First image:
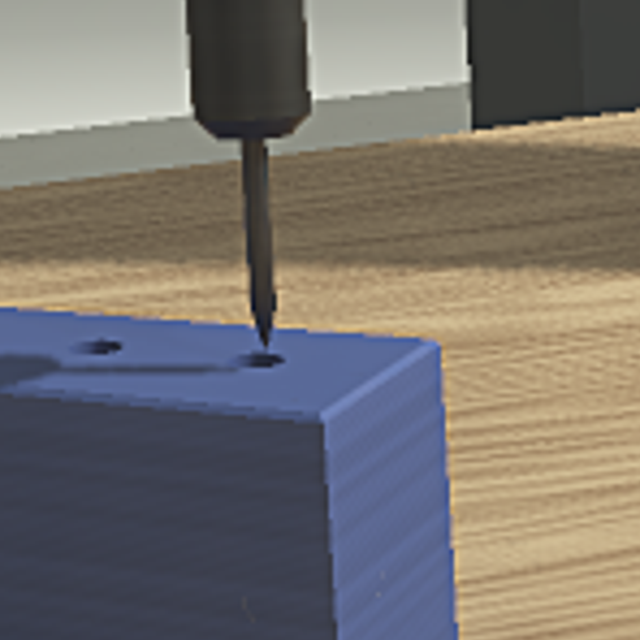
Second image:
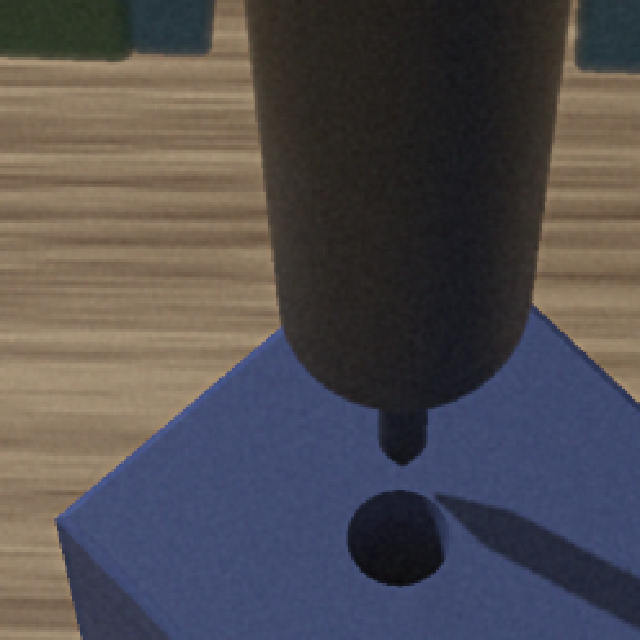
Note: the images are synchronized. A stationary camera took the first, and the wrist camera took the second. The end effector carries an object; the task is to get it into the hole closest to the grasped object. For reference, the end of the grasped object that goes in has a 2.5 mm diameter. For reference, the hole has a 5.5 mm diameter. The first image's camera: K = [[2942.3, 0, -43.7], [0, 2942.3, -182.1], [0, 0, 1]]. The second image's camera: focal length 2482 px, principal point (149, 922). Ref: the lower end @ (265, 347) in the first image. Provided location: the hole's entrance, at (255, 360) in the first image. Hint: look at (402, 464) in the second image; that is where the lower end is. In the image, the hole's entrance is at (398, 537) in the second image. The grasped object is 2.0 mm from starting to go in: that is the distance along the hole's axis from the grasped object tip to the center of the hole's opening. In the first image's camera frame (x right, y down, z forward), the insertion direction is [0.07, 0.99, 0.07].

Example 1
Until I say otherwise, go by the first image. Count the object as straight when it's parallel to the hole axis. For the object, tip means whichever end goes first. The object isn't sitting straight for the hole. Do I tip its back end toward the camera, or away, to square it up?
Toward

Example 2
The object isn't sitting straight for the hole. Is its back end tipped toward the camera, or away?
Away
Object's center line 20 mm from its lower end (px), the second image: (404, 306)

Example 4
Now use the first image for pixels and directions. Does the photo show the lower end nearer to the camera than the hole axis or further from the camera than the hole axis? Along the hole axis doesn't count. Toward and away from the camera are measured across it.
Nearer

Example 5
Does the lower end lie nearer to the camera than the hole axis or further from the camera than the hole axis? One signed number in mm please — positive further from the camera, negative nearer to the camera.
-3.1
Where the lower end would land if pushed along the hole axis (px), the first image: (267, 369)

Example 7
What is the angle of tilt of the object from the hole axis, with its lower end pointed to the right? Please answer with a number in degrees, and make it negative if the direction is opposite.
0

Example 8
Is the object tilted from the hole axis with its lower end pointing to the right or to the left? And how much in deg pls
0°
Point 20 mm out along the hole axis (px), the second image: (417, 355)
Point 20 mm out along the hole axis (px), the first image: (241, 151)
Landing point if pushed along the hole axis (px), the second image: (401, 480)
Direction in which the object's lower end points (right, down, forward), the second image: [0.10, 0.17, 0.98]
